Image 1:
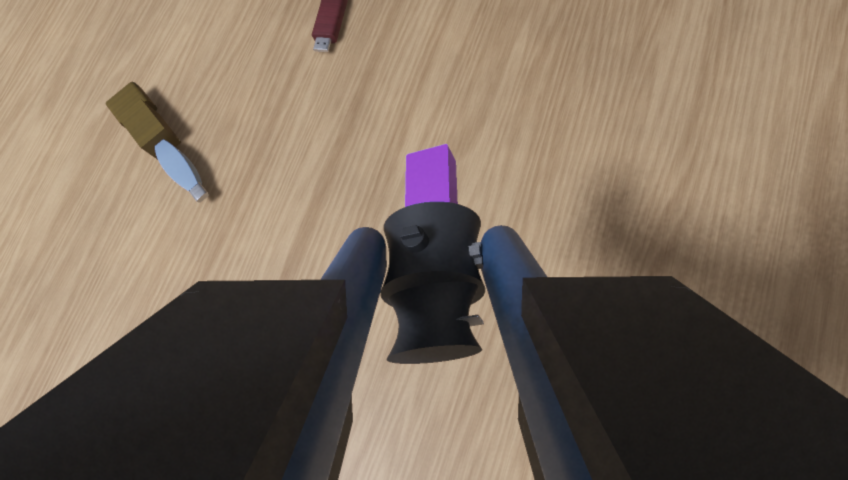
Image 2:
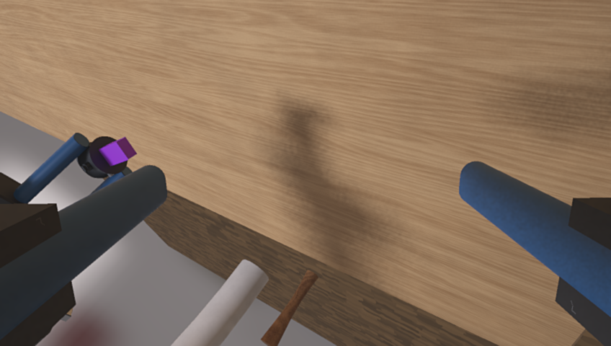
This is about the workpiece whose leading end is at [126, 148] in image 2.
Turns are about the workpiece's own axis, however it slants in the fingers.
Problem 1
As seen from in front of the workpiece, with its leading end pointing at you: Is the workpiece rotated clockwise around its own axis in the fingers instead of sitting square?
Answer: Yes
